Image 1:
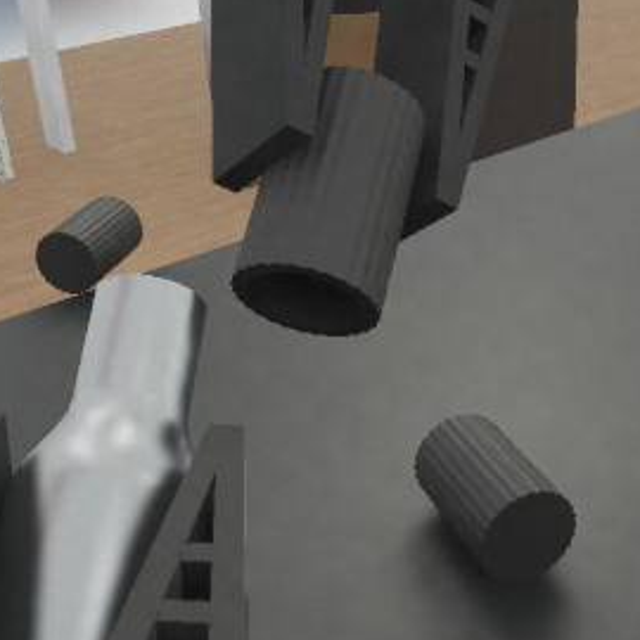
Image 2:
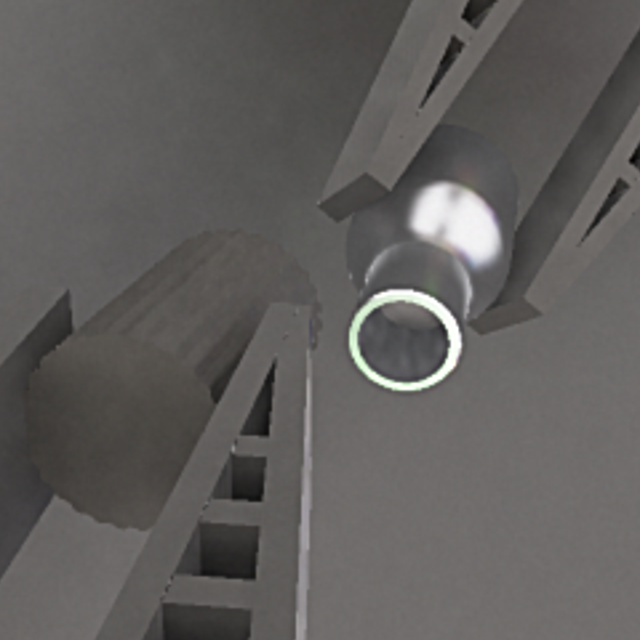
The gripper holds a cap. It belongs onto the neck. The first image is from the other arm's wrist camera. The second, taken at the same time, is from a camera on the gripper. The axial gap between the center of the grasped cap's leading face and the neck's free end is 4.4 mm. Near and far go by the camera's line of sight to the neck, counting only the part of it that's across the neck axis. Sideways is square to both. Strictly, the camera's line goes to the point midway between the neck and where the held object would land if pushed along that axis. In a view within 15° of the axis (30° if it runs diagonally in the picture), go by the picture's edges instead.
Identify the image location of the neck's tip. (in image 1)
x=152, y=299

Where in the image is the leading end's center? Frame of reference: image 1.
x=305, y=302

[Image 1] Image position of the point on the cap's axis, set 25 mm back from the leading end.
x=351, y=129

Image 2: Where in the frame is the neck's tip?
x=403, y=342

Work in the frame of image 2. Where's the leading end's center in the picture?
x=237, y=311

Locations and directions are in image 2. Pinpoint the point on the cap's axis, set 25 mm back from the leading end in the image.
x=137, y=419

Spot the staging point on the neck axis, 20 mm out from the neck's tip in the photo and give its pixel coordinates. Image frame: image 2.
x=376, y=442

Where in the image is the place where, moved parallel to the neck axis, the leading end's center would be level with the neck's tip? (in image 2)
x=247, y=293

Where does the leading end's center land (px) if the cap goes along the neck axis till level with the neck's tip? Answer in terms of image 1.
x=300, y=335

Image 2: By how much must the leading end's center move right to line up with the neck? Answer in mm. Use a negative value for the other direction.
17.5

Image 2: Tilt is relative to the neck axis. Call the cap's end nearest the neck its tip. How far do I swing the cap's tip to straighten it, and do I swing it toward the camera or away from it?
2.2°, toward the camera

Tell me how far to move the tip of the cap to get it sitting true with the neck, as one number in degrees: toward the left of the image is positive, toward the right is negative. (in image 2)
6.5°

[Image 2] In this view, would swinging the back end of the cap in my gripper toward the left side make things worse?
Yes
